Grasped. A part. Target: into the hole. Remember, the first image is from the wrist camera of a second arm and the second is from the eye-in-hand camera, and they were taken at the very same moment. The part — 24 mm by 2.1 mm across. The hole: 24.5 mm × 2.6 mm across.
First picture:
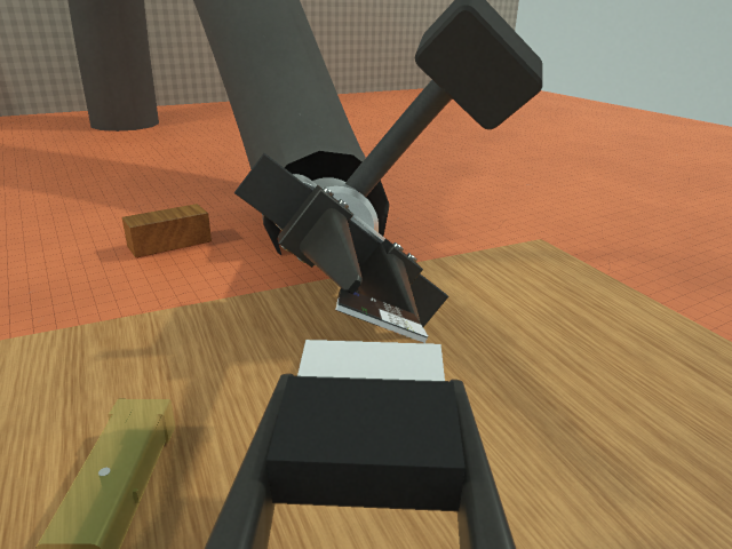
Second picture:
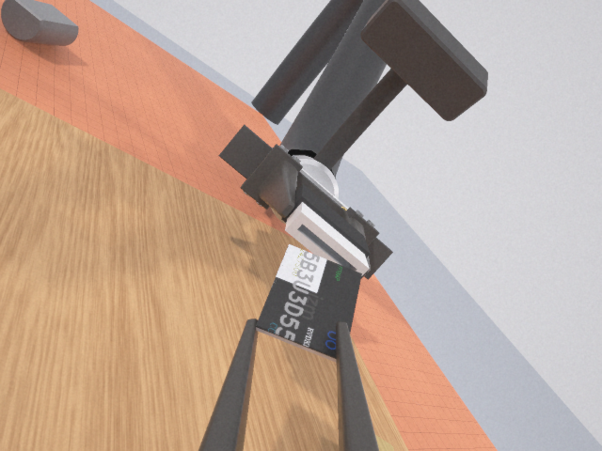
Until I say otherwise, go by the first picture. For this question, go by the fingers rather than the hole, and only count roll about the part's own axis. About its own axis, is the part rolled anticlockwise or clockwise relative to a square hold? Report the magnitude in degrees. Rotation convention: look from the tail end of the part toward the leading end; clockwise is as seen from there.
17° clockwise
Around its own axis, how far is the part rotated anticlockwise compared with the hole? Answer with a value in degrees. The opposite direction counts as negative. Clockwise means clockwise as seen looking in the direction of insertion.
21
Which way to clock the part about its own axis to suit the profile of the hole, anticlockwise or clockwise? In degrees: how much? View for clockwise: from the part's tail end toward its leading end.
21° clockwise
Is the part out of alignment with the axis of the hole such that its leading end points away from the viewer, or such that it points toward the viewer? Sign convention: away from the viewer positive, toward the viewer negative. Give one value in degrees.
-25
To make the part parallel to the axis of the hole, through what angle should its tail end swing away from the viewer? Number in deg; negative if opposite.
-25
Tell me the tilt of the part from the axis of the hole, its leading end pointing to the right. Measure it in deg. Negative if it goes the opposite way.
3
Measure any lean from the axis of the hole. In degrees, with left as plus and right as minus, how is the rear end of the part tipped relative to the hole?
+3°
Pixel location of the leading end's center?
[382, 323]
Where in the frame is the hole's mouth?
[372, 356]
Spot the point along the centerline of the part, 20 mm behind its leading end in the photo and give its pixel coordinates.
[378, 309]
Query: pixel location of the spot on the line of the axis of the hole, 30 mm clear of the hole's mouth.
[377, 287]
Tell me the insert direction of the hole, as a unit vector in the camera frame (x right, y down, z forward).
[-0.05, 0.51, -0.86]
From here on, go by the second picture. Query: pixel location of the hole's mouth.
[327, 249]
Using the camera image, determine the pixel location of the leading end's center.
[324, 260]
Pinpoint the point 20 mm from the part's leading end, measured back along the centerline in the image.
[309, 309]
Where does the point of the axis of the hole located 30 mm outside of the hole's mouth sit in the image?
[331, 287]
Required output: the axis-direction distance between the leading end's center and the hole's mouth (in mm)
13
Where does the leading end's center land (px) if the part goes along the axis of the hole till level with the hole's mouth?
[323, 246]
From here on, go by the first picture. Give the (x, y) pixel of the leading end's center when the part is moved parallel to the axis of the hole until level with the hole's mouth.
[380, 356]
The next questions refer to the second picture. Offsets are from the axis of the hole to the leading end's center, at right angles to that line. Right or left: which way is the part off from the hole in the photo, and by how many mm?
Left, 1 mm
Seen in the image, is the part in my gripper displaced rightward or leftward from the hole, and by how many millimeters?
Leftward, 1 mm
